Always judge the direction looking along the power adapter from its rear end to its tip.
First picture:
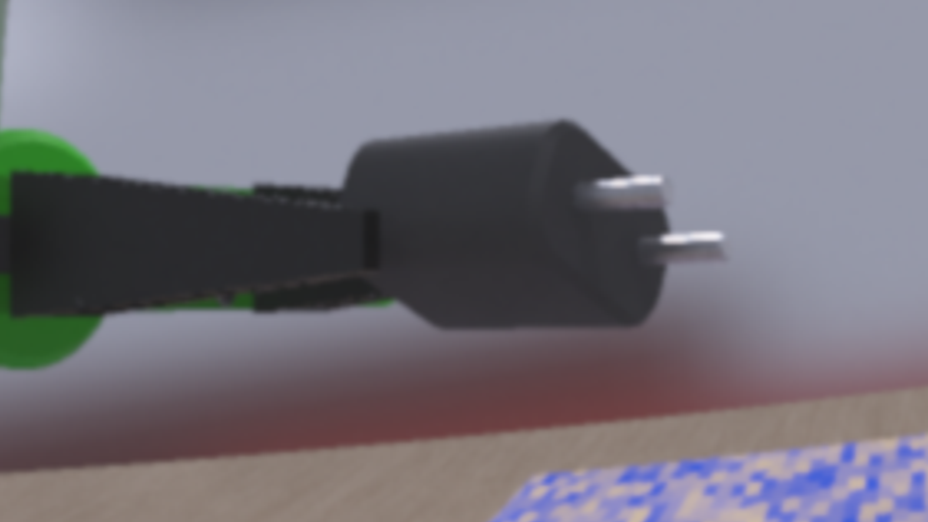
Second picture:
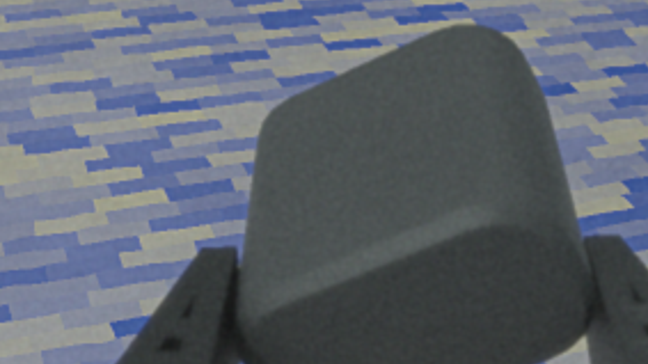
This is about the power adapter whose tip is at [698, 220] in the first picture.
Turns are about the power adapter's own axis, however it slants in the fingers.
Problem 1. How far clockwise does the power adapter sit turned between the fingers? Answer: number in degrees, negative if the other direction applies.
-25
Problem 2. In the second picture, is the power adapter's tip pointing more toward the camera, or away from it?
Away
